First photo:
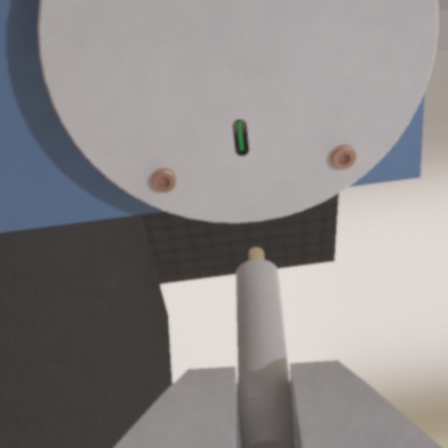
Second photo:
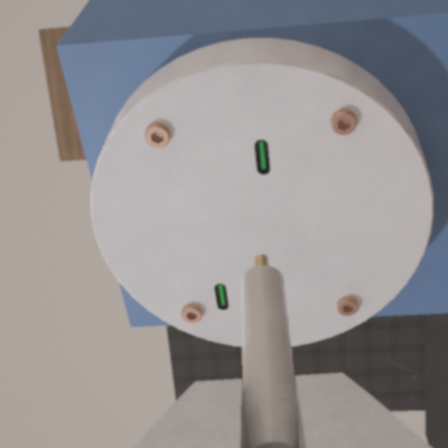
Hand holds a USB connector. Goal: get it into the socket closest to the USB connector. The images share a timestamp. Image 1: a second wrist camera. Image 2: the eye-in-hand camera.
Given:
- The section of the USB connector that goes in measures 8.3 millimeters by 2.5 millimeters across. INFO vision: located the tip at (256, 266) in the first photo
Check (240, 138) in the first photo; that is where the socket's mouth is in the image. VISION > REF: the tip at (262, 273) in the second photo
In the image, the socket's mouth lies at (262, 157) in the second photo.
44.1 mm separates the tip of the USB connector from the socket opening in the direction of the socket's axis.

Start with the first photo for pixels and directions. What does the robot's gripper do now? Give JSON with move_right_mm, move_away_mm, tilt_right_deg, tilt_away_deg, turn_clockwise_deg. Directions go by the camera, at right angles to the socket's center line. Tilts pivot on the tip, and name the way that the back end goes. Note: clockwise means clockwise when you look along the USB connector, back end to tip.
{"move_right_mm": 1.4, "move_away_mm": -2.0, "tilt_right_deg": 4, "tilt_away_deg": -1, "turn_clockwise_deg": -2}
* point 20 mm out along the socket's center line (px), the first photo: (249, 183)
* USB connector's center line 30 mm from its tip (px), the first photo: (265, 403)
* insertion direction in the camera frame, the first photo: [-0.08, -0.56, 0.83]
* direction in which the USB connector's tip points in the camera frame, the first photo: [-0.02, -0.58, 0.81]
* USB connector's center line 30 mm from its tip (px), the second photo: (270, 406)
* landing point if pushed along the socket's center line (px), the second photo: (267, 148)
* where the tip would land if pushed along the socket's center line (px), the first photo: (235, 147)
